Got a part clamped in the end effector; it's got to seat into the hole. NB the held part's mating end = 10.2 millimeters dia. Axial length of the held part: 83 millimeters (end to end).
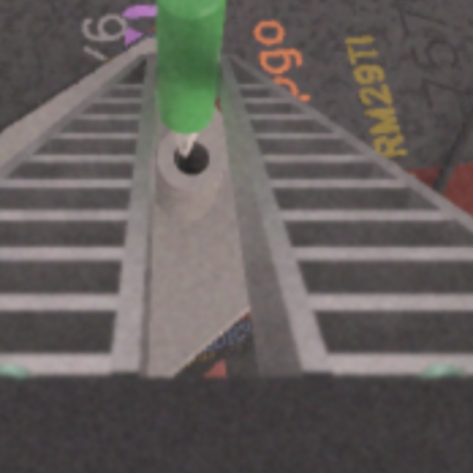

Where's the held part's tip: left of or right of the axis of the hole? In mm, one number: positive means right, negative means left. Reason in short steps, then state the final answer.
Tip at [184, 153], hole at [191, 158]
Gap along the axis ≈ 10.3 mm
Pushed straight in, it lands at [182, 166]
Its miss has a component of 7.7 px left
Scale that way ≈ 3.42 px/mm
Offset = 7.7 / 3.42 = 2.3 mm
Final answer: -2.3
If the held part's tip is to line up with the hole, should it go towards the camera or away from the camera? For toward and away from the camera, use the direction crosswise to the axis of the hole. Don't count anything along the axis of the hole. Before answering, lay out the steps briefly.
Tip at [184, 153], hole at [191, 158]
Gap along the axis ≈ 10.3 mm
Pushed straight in, it lands at [182, 166]
Its miss has a component of 9.9 px towards the camera
Scale that way ≈ 3.26 px/mm
Offset = 9.9 / 3.26 = 3.0 mm
Final answer: Away
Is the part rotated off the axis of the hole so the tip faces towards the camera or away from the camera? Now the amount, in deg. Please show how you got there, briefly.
If it were straight, the part would be seen about 21° from end-on
It's seen about 23° from end-on
Its rear end leans 23 - 21 = 2° away from the camera, so its tip points towards the camera
Final answer: 2 degrees towards
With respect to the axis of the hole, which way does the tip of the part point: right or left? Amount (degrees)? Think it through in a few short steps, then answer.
Tip at [184, 153]
50 mm back along its center line: [188, 66]
If it were straight, that would be at [198, 74]
The difference has a component of 12.2 px left
At about 4.36 px/mm, that's 12.2 / 4.36 = 2.8 mm
Its rear end leans asin(2.8 / 50) = 3° that way, so its tip points right
Final answer: 3 degrees right
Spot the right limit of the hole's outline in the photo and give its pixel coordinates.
[209, 161]
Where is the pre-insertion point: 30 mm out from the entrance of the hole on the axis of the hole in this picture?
[199, 117]
